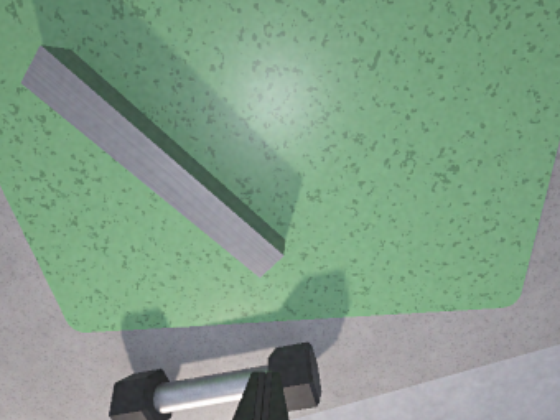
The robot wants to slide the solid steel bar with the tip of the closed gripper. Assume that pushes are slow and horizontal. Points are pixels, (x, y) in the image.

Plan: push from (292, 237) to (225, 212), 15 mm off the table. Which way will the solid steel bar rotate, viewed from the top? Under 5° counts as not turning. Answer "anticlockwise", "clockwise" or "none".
clockwise
